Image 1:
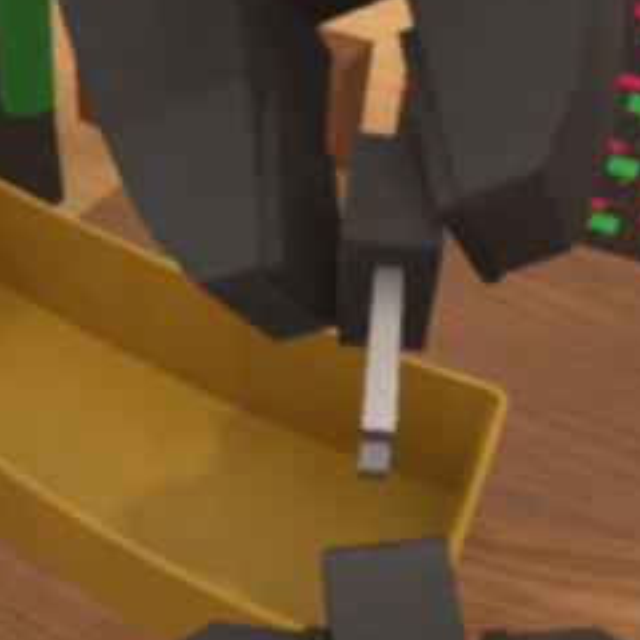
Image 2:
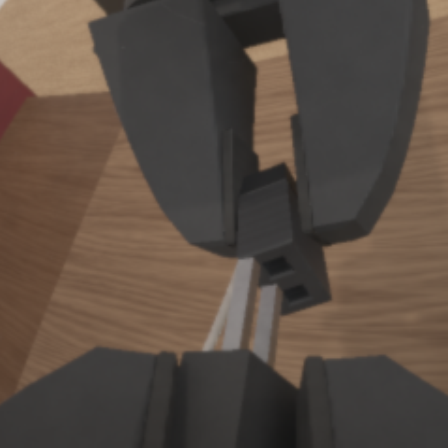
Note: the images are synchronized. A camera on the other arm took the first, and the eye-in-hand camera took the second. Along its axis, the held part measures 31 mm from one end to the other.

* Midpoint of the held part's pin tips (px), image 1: [375, 456]
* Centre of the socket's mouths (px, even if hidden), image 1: [376, 556]
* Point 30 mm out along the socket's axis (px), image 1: [339, 277]
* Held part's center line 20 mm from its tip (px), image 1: [387, 269]
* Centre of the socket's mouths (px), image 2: [286, 282]
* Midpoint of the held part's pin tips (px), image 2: [261, 276]
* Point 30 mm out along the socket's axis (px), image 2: [298, 438]
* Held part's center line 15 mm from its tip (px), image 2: [248, 367]
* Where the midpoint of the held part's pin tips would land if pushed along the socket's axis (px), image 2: [260, 245]
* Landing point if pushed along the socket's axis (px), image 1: [387, 539]
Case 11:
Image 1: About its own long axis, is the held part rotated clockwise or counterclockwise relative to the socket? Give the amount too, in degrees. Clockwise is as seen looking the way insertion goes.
1° clockwise
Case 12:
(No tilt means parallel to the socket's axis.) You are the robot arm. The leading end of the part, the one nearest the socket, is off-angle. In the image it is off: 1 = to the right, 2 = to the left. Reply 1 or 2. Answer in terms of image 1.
2
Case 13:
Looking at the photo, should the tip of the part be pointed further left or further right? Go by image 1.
It should be pointed further right.
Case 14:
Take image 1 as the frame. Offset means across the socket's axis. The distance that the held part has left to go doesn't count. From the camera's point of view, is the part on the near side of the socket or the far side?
The near side.
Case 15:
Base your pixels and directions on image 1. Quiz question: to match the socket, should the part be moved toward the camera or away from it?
Away from it
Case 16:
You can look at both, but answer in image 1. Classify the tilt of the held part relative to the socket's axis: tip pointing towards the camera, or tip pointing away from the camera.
Towards
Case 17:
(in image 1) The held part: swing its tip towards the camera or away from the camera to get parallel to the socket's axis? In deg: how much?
9° away
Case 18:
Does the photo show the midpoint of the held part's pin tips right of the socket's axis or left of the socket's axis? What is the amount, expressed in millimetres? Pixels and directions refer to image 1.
1.1 mm right
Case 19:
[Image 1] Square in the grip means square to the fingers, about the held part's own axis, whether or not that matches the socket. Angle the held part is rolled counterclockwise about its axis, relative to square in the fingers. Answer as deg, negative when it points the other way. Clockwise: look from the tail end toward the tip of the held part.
27
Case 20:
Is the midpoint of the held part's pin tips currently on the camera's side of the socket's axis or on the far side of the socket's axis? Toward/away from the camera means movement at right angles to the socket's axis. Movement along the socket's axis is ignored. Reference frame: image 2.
Camera's side
